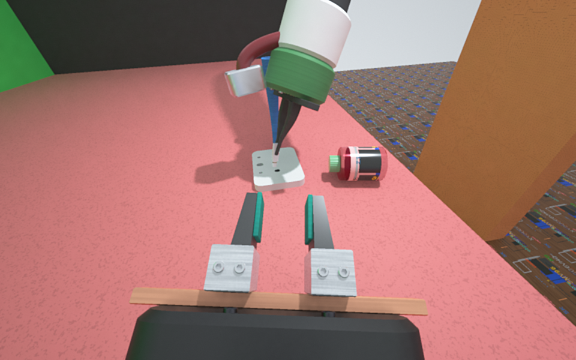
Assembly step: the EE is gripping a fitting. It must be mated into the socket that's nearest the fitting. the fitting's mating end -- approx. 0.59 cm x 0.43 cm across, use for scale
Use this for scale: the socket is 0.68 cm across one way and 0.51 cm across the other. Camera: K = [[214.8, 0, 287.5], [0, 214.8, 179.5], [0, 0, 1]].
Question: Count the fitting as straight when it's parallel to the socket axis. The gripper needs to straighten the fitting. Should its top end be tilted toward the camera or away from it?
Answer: toward

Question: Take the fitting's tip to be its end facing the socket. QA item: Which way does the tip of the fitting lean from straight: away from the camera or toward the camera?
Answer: The tip leans 11.5° toward the camera.

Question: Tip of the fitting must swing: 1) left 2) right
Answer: 2

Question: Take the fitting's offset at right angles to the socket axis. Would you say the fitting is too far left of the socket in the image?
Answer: Yes

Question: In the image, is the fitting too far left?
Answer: Yes

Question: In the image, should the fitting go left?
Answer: No
